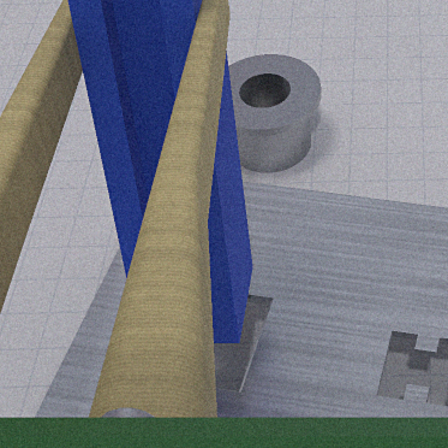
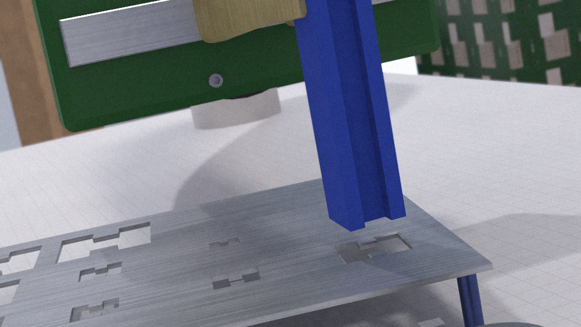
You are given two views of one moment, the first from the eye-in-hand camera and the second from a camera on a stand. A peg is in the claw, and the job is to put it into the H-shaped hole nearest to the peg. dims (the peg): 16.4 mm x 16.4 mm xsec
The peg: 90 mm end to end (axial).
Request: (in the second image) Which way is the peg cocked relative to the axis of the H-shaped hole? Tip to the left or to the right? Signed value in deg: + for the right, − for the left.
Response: -1

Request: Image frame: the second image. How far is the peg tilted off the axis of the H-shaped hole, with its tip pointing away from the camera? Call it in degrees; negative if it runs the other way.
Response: 3

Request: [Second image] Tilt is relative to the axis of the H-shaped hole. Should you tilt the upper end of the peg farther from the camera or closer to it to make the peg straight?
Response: farther

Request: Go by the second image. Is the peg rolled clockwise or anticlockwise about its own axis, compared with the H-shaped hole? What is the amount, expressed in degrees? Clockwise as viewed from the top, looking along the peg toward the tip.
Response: Anticlockwise, 10°

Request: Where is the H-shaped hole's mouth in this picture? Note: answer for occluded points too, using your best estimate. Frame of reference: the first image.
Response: (203, 335)

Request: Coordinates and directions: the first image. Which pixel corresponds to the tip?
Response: (198, 303)

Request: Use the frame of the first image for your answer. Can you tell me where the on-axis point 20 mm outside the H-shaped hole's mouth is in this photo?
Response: (188, 260)

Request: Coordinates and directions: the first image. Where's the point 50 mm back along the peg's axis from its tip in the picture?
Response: (160, 74)

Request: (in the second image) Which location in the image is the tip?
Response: (367, 217)

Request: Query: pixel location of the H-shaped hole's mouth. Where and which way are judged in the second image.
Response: (372, 246)

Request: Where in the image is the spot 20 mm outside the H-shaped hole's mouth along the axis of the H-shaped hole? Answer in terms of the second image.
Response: (360, 177)

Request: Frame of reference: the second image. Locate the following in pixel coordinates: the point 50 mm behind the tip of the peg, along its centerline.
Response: (336, 38)

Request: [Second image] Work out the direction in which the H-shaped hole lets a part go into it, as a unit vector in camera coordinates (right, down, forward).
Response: [0.19, 0.96, 0.18]

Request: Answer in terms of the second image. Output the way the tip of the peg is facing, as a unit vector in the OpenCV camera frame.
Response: [0.18, 0.96, 0.23]

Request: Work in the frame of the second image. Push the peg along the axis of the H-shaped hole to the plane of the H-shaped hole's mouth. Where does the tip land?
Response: (372, 247)

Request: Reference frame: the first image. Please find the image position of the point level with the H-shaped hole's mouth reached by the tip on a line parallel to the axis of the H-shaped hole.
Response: (204, 335)
